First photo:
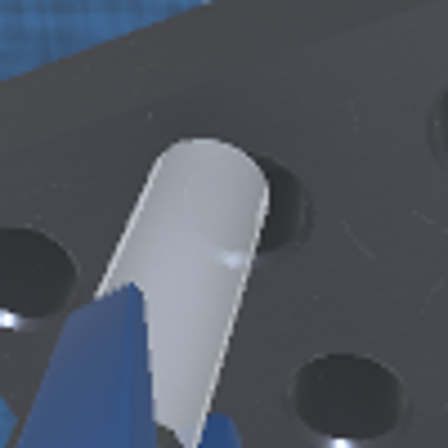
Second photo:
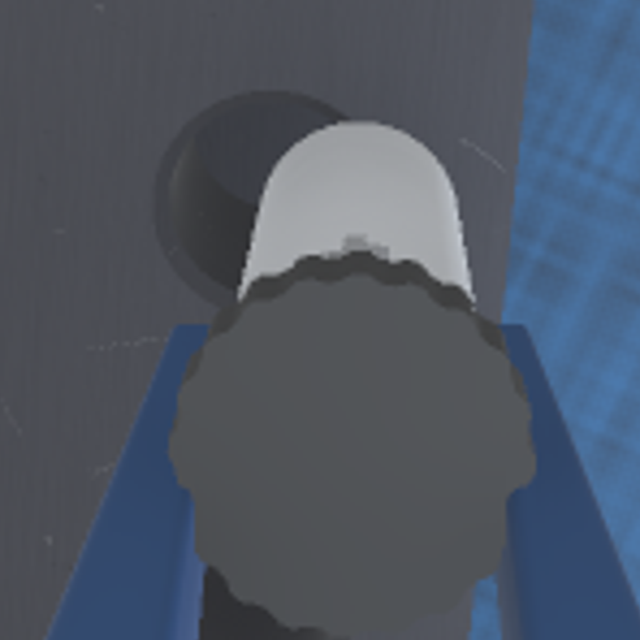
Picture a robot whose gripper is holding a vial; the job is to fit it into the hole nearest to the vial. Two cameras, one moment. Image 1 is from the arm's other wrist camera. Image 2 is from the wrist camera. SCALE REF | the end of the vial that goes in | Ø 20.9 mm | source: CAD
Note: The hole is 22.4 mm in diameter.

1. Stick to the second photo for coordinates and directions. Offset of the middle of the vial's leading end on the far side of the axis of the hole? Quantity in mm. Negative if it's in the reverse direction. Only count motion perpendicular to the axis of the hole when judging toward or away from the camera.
-1
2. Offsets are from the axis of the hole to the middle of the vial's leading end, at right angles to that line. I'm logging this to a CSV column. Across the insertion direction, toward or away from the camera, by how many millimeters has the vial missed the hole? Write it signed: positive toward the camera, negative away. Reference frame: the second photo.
1
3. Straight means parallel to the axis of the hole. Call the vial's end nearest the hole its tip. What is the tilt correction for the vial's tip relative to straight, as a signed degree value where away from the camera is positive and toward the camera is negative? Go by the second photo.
-6°
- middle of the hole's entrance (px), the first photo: [243, 209]
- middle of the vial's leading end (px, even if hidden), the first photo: [211, 185]
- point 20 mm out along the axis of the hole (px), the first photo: [229, 279]
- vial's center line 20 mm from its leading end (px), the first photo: [183, 259]
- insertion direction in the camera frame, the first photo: [0.18, -0.44, 0.88]
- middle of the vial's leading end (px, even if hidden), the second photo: [358, 218]
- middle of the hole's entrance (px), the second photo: [271, 205]
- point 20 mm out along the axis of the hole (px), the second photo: [261, 274]
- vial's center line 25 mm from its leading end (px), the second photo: [356, 284]
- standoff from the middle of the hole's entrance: 5 mm
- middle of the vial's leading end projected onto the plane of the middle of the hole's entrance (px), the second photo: [359, 202]
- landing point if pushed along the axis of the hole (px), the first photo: [214, 170]
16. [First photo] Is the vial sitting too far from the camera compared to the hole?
No
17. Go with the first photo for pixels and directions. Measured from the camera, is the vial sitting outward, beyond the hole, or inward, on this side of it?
Inward
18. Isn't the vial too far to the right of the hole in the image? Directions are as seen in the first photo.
No
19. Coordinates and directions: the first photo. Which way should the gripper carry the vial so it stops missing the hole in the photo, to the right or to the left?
It should carry it to the right.
